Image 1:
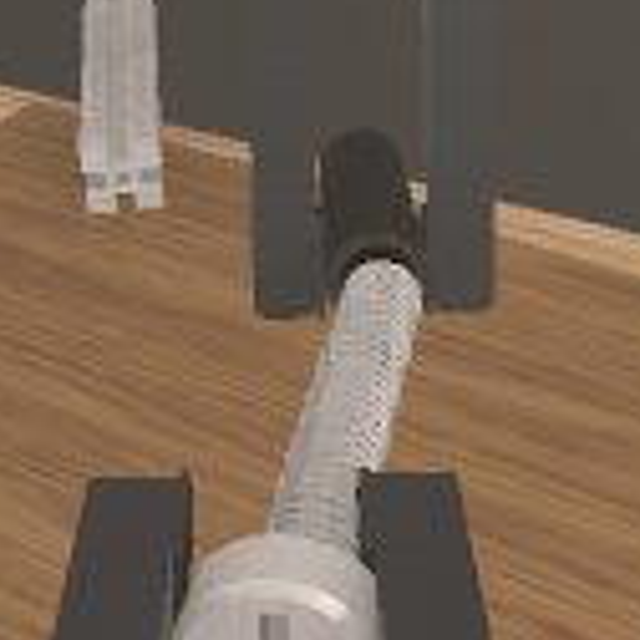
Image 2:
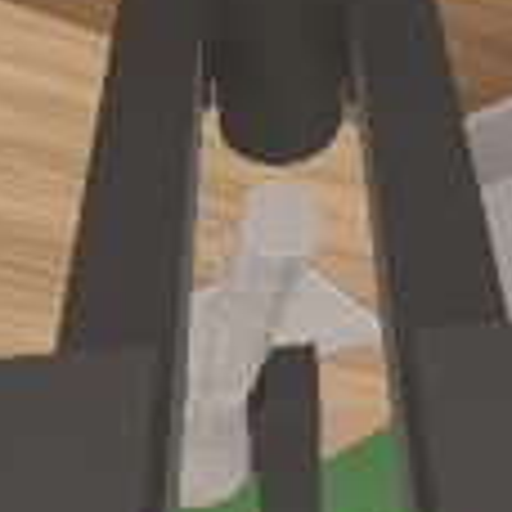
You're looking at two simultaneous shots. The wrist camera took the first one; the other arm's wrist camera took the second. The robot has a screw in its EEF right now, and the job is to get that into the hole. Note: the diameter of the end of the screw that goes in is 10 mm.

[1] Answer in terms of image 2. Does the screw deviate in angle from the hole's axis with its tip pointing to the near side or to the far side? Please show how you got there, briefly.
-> Tip at [281, 215]
50 mm back along its center line: [208, 399]
If it were straight, that would be at [287, 457]
The difference has a component of 56.5 px to the far side
At about 7.39 px/mm, that's 56.5 / 7.39 = 7.6 mm
Its back end leans asin(7.6 / 50) = 9° that way, so its tip points to the near side
Answer: near side
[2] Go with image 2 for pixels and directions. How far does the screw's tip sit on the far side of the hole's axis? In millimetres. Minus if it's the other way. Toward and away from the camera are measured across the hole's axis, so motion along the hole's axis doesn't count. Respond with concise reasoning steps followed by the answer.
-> Image 2: tip at [281, 215], hole at [280, 116]
Image 1: tip at [383, 294], hole at [378, 283]
Let g be the gap along the axis, d the offset away from image 2's camera, and s the offset to the right in image 2
s ≈ -0.1 mm
In image 2 it looks 10.7 mm out along the axis: 0.65 g - 0.76 d = 10.7
In image 1 it looks 1.4 mm out along the axis: 0.39 g + 0.91 d + 0.13 s = 1.4
Solving: g = 12.2 mm, d = -3.7 mm
Answer: -3.7
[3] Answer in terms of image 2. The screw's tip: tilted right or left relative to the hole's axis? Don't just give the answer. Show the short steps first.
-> Tip at [281, 215]
50 mm back along its center line: [208, 399]
If it were straight, that would be at [287, 457]
The difference has a component of 79.7 px left
At about 7.55 px/mm, that's 79.7 / 7.55 = 10.6 mm
Its back end leans asin(10.6 / 50) = 12° that way, so its tip points right
Answer: right
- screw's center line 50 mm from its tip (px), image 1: [302, 575]
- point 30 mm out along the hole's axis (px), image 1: [394, 386]
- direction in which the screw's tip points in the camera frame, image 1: [0.10, -0.43, 0.90]
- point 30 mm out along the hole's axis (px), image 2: [284, 282]
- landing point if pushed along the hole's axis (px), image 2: [280, 143]
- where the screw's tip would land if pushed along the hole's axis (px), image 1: [377, 257]
